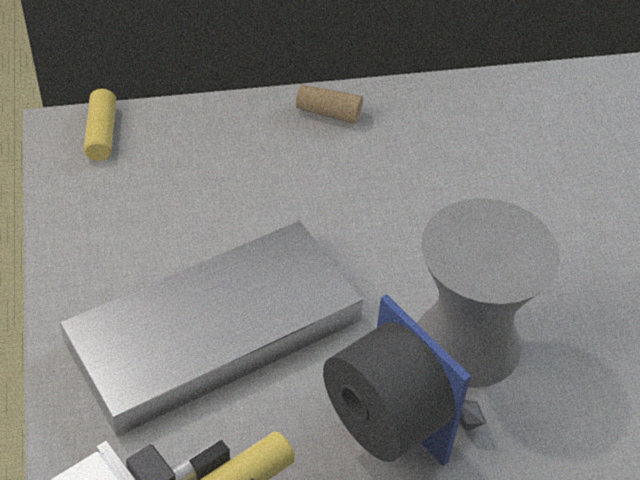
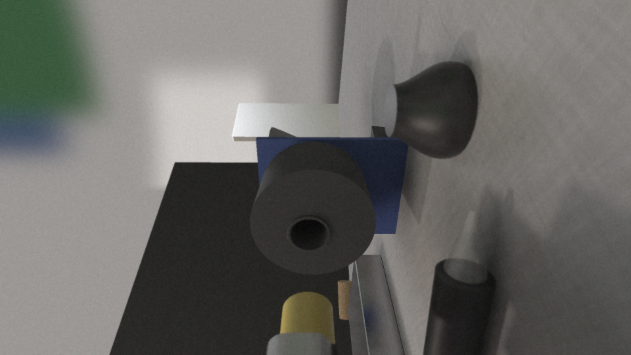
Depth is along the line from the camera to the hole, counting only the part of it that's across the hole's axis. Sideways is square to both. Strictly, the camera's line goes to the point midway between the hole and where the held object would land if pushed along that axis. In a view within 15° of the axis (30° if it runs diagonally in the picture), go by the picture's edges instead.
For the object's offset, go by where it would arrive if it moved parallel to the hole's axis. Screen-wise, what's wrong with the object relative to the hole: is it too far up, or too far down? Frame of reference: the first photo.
It's too far up on the screen.

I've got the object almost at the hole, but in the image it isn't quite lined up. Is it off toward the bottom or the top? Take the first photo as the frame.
top

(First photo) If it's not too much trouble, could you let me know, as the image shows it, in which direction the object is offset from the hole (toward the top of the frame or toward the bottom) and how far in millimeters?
Toward the top of the frame, 1.2 mm
